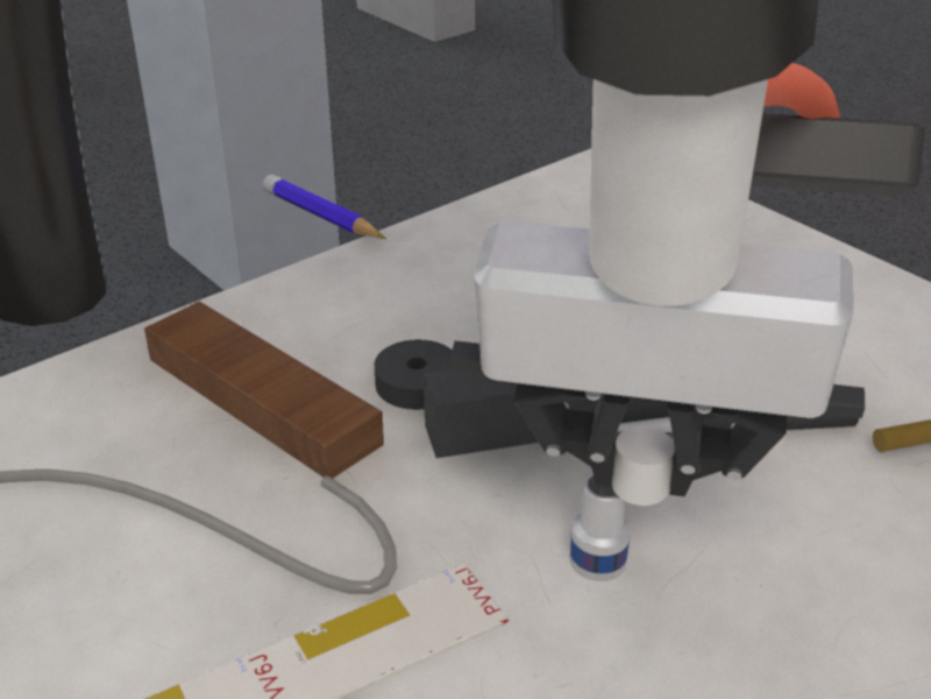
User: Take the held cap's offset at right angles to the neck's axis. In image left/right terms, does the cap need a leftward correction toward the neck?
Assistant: Yes

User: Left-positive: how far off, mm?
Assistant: -12.4 mm

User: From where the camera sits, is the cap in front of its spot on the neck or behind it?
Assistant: in front

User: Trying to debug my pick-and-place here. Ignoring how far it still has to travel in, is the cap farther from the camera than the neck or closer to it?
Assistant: Closer
